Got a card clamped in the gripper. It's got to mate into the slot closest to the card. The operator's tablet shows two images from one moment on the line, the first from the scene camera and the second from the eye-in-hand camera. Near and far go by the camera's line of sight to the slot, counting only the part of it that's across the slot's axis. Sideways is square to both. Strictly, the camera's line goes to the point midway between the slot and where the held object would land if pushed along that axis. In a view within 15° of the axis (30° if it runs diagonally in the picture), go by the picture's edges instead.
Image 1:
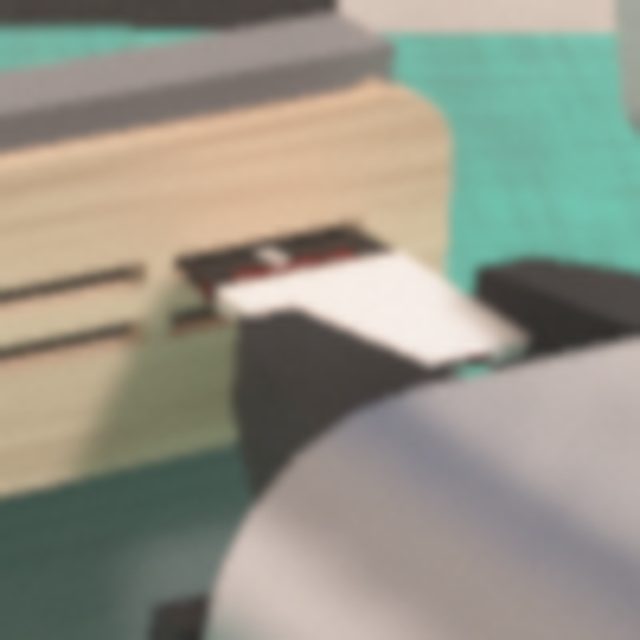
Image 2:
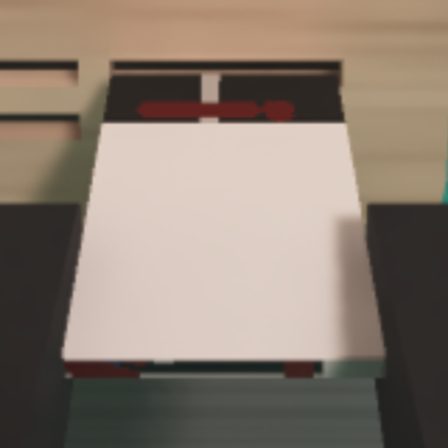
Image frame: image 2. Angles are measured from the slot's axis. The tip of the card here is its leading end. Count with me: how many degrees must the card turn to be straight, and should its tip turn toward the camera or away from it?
2 degrees, away from the camera.
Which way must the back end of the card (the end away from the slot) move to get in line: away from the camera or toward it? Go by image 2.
Toward it
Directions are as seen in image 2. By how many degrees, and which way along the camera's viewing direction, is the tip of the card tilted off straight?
2° toward the camera
